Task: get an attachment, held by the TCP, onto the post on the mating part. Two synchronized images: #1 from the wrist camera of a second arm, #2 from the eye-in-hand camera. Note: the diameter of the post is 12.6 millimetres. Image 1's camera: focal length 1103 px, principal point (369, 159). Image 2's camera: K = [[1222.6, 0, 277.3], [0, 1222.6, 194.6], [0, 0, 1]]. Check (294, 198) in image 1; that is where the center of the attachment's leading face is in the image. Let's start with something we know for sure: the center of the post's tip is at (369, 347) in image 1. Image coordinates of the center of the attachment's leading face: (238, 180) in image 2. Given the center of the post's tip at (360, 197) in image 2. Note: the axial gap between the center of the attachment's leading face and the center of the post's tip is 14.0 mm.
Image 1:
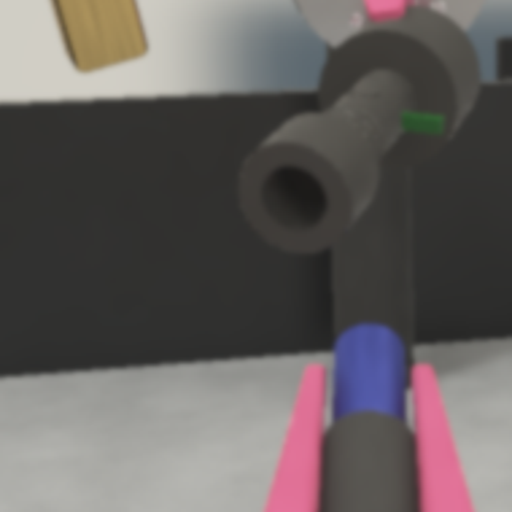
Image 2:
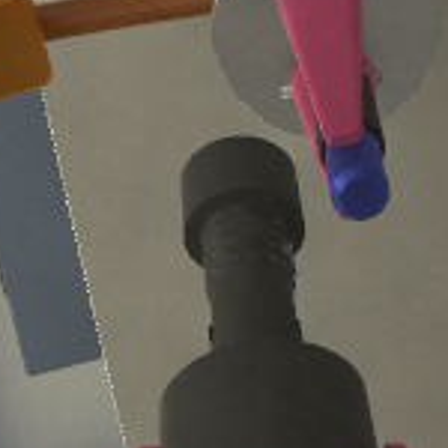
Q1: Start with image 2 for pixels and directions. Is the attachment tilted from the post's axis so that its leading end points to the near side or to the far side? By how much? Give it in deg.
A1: near side, 18 degrees
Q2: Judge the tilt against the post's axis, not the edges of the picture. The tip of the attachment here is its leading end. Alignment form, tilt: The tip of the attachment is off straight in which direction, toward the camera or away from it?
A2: The tip is off straight by 18° toward the camera.
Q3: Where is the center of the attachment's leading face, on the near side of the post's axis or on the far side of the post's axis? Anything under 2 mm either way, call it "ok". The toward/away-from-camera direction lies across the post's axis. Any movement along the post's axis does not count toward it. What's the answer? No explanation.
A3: near side
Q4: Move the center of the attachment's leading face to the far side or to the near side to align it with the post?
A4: far side
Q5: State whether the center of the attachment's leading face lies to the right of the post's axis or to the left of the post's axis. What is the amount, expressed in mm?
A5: left, 24.5 mm
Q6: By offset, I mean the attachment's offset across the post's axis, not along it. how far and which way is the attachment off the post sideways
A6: 24.5 mm left
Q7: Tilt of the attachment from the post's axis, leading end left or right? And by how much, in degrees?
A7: left, 3 degrees
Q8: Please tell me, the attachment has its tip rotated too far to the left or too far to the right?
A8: Too far to the left.
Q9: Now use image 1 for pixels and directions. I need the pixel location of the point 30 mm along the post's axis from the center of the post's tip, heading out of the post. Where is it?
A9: (369, 265)
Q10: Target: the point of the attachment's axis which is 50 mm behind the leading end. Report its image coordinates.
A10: (376, 111)
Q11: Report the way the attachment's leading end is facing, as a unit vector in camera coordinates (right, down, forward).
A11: [-0.31, 0.36, -0.88]
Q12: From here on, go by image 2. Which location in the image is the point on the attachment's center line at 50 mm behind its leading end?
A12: (259, 374)
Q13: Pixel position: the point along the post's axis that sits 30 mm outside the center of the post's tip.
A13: (372, 260)
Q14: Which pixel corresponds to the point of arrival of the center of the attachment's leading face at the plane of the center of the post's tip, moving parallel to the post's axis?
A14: (239, 154)
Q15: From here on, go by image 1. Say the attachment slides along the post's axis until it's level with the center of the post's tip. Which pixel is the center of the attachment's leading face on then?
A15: (288, 234)
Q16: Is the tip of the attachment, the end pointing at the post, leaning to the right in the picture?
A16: No
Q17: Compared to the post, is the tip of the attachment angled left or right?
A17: Left.
